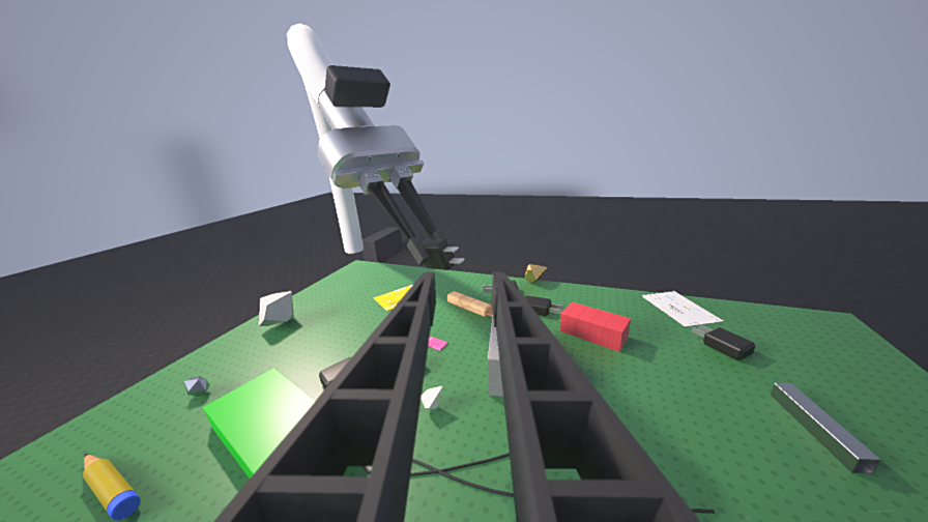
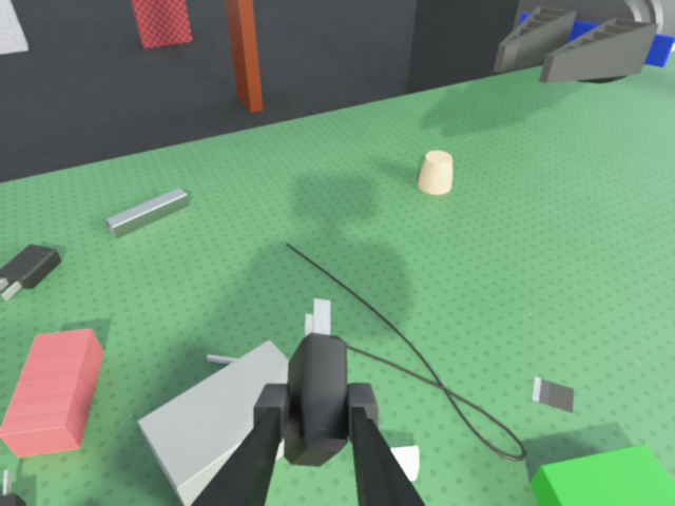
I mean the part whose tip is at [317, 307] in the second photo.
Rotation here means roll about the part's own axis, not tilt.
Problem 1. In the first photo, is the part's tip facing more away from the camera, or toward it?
Toward

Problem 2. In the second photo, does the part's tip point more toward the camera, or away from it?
Away

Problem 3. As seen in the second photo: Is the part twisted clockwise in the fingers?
Yes

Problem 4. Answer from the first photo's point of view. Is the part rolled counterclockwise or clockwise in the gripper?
Counterclockwise

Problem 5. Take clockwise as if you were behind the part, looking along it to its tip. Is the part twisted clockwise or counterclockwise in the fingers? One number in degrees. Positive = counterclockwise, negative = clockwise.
-17
